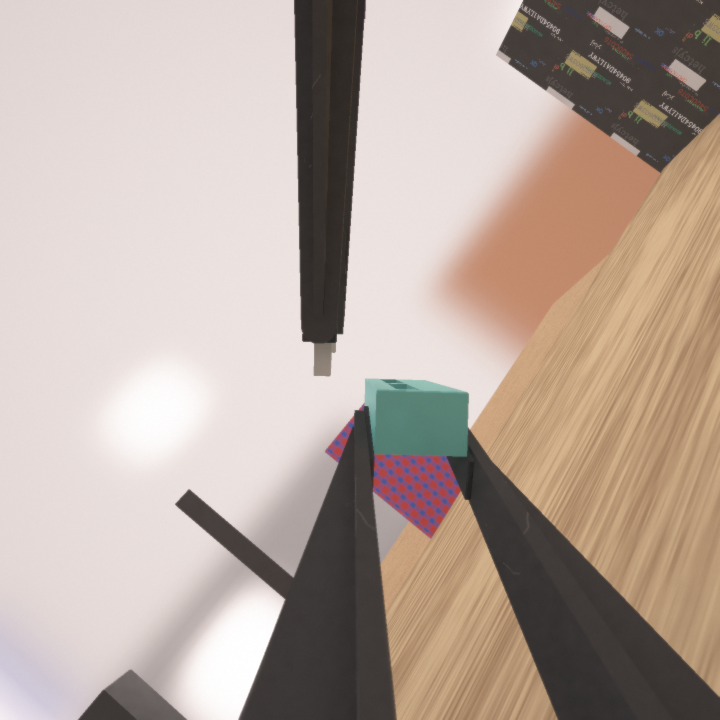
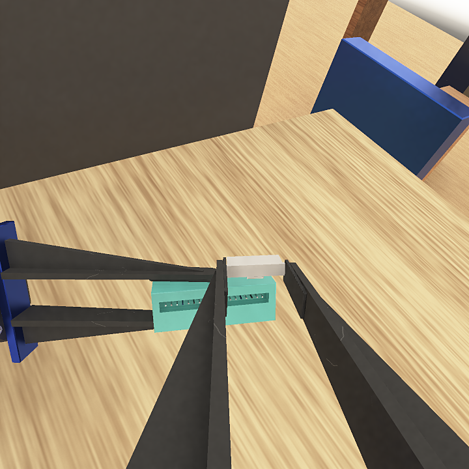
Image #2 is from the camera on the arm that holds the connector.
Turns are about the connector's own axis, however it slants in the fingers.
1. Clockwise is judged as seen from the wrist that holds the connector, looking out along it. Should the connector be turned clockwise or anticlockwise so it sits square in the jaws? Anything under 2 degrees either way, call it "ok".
Clockwise
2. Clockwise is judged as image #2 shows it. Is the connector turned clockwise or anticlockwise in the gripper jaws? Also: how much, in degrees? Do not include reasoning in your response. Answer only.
Anticlockwise, 5 degrees
